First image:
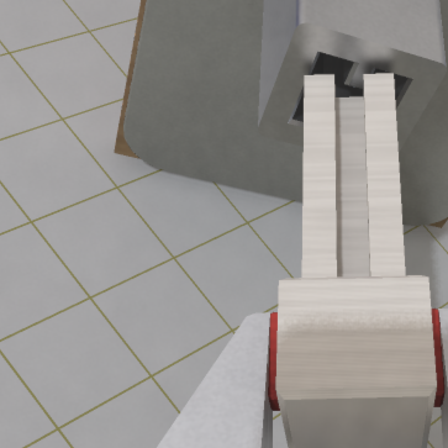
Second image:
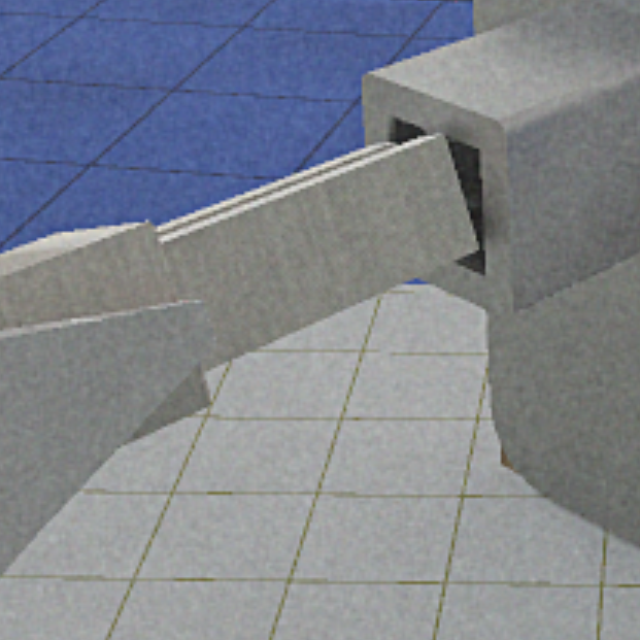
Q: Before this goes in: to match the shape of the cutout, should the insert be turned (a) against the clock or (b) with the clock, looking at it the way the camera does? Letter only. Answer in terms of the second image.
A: b
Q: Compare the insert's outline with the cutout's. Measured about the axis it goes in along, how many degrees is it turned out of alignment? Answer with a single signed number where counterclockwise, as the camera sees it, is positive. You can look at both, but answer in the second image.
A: +21 degrees
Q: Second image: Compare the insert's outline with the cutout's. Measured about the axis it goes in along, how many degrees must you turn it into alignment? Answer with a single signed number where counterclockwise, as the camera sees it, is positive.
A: -21 degrees
